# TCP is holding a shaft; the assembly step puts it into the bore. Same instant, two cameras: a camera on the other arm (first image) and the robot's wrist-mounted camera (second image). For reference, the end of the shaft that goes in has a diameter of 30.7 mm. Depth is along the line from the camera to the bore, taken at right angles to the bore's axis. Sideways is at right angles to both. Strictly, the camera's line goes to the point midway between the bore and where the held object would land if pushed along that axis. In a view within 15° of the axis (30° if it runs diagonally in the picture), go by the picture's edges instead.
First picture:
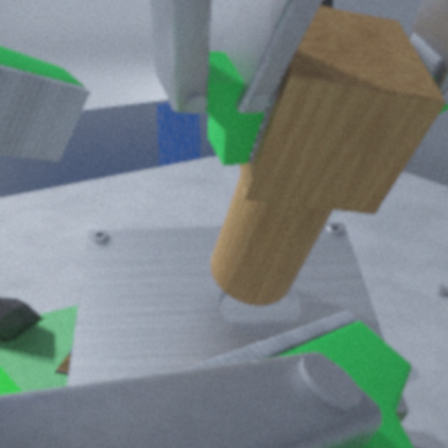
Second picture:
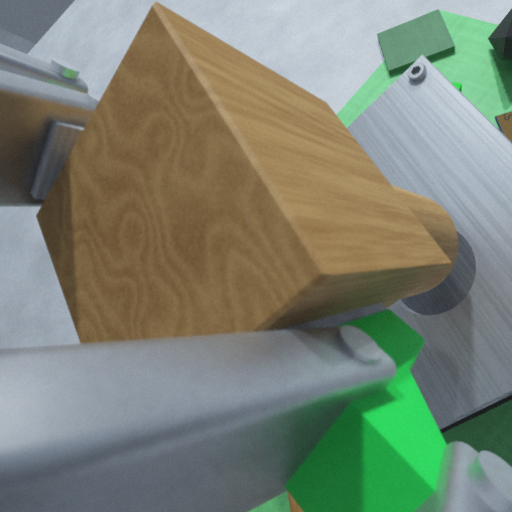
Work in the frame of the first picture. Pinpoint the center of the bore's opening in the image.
(259, 303)
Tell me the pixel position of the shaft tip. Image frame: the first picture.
(251, 270)
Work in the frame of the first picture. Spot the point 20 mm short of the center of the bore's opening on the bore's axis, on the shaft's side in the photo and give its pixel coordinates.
(264, 269)
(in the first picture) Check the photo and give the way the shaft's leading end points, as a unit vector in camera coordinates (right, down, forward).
[-0.21, 0.67, 0.72]
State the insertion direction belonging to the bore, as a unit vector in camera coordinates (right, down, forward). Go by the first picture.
[-0.01, 0.72, 0.69]
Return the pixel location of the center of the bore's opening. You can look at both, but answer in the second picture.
(426, 268)
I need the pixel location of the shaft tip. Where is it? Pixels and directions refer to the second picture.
(405, 244)
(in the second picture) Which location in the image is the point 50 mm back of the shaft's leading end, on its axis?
(319, 241)
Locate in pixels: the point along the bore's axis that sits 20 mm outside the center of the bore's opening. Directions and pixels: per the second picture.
(401, 257)
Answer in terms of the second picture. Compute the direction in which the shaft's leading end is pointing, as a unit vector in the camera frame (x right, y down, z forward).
[0.58, 0.00, 0.81]
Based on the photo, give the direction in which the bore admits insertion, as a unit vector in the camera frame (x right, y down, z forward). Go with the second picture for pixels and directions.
[0.62, 0.19, 0.76]
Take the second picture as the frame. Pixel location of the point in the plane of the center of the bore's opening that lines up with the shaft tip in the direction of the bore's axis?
(425, 254)
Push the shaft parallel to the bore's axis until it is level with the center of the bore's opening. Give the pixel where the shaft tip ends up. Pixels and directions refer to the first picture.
(248, 299)
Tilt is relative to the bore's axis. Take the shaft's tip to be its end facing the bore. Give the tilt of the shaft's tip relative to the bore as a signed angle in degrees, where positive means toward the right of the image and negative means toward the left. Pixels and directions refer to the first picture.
-11.6°
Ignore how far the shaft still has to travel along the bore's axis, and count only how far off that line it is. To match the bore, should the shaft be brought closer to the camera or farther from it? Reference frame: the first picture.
Closer
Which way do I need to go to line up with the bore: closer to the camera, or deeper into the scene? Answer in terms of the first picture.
Closer to the camera.
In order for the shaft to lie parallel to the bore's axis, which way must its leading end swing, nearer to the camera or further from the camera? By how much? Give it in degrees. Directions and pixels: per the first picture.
nearer, 1.4°
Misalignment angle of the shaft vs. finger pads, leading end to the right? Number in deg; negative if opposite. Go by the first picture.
0.0
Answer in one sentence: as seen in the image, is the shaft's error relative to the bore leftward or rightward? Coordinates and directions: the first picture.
Its error is leftward.
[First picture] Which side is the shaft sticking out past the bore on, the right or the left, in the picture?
left
